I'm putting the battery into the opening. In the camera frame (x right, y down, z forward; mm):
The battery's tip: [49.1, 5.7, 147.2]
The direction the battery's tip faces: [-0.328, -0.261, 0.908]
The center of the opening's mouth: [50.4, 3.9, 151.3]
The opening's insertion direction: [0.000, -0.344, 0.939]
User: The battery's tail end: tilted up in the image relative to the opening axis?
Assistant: Yes
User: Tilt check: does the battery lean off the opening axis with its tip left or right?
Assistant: Left
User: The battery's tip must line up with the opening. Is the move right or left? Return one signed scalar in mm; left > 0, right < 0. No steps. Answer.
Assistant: -1.3
